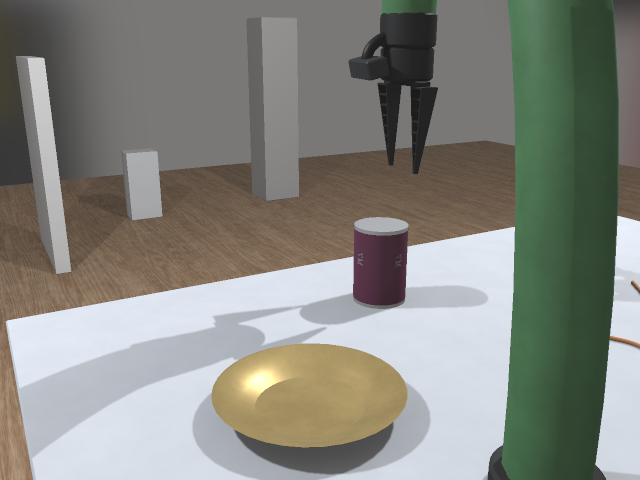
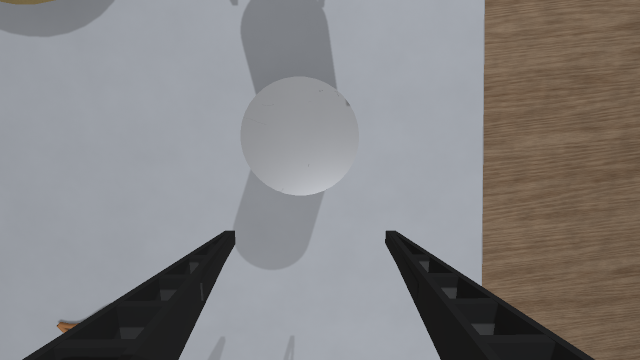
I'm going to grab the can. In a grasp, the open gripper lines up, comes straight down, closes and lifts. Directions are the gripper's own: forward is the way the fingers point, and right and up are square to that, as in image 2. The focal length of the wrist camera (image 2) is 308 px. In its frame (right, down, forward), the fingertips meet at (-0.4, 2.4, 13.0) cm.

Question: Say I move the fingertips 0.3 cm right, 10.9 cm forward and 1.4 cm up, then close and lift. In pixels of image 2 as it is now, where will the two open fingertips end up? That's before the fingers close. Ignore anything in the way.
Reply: (272, 161) and (356, 161)

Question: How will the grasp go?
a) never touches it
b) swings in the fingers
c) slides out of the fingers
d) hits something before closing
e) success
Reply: d
